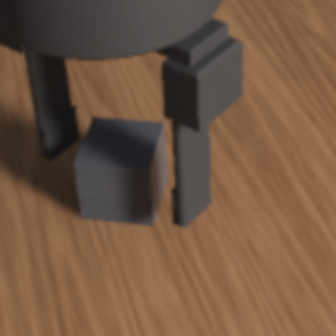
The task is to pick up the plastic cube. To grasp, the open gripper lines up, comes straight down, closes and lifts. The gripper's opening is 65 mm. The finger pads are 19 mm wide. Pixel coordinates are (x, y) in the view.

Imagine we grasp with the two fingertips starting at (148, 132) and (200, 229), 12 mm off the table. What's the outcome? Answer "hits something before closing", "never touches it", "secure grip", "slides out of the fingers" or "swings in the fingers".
slides out of the fingers
